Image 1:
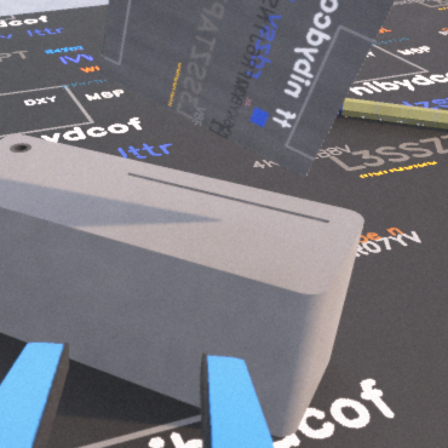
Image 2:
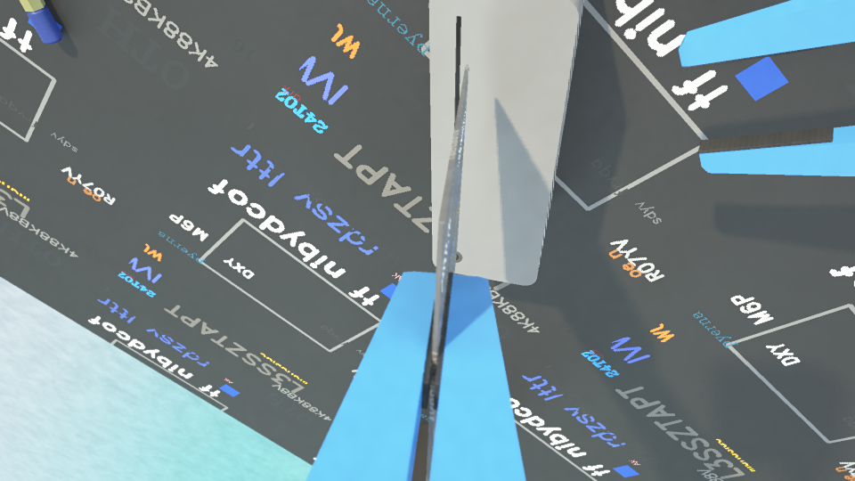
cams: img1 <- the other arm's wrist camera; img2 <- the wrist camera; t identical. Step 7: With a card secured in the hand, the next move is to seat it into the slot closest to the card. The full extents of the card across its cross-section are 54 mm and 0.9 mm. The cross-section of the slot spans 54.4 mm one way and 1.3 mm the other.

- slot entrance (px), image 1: [221, 196]
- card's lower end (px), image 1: [199, 124]
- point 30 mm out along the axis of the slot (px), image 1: [232, 75]
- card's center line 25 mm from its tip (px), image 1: [229, 22]
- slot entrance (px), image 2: [456, 106]
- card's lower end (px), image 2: [460, 165]
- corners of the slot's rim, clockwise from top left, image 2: [456, 19], [461, 20], [457, 178], [453, 177]
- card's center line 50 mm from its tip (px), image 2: [448, 259]
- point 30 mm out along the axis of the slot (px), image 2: [431, 171]
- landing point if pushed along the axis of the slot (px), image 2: [475, 123]
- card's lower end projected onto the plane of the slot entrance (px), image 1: [194, 201]
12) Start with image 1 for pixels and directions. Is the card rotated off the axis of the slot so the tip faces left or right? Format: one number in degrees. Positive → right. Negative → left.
-12
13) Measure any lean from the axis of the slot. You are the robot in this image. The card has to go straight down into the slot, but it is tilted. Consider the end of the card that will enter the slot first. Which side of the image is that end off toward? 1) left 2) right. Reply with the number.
1
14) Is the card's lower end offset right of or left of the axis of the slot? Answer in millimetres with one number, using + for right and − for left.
-7
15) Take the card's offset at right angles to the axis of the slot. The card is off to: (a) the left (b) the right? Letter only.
a
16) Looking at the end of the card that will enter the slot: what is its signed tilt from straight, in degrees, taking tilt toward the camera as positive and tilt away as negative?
-14°
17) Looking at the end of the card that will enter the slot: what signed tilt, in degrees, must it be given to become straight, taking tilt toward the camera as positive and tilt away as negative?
14°
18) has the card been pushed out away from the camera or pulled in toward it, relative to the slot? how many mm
pulled in toward the camera, 3 mm
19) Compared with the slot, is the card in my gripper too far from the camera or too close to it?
It's too close to the camera.
